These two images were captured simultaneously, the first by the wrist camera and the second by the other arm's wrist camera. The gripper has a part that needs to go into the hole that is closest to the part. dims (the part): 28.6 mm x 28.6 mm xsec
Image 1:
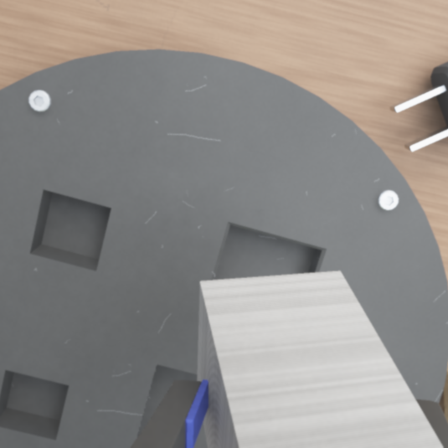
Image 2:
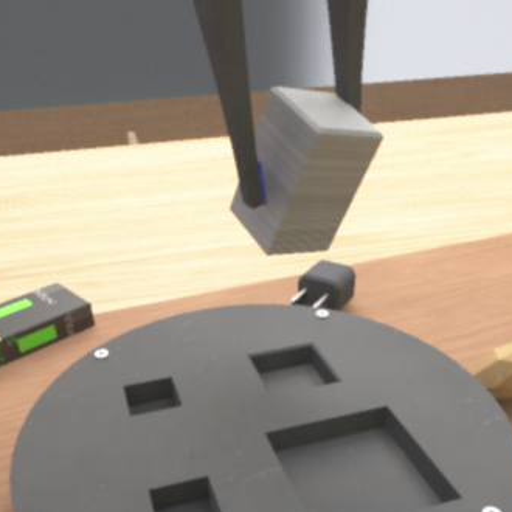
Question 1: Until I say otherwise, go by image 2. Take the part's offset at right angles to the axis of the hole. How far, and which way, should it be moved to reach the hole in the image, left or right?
7.4 mm right

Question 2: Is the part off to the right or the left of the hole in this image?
The left

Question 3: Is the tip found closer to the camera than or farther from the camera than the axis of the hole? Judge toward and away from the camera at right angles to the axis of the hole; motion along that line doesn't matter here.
Farther

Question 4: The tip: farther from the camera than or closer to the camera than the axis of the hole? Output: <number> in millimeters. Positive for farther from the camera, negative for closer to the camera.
6.7

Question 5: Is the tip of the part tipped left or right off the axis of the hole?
Left

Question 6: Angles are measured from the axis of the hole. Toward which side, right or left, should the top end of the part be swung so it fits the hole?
left

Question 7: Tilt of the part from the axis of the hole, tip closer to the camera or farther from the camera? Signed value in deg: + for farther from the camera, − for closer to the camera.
8

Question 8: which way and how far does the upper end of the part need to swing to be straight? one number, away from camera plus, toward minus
+8°

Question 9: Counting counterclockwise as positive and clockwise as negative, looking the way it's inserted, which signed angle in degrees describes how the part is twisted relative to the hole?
14°
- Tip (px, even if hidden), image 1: (264, 327)
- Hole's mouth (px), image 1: (263, 282)
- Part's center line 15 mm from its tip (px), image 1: (283, 379)
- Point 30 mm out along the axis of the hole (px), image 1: (267, 320)
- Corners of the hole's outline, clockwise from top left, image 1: (230, 225), (322, 251), (294, 336), (204, 313)
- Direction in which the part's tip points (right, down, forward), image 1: [-0.21, -0.51, 0.83]
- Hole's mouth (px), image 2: (292, 367)
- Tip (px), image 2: (277, 232)
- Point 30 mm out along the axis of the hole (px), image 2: (295, 305)
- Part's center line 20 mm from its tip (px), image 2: (296, 185)
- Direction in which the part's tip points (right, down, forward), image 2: [-0.30, 0.68, 0.67]
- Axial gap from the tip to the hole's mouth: 57.4 mm
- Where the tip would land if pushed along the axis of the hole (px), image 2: (275, 358)
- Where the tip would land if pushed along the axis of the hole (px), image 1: (257, 252)
